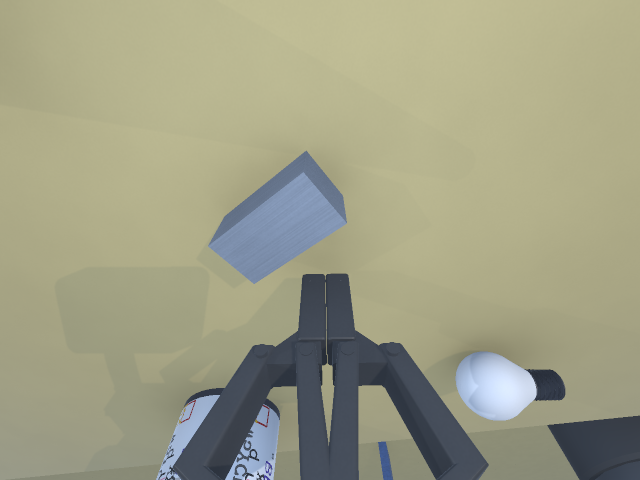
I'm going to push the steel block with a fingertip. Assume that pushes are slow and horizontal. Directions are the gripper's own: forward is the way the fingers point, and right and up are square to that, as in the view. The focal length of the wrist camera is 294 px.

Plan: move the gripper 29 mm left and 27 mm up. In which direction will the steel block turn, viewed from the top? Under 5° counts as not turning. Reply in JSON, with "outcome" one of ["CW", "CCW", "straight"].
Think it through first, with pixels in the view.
The push goes from (325, 286) to (255, 240).
In the view, it goes mostly left.
The center of mass is at (279, 219).
The push's line passes below the center of mass.
Pushing left, below the center of mass, turns it clockwise.
Answer: {"outcome": "CW"}
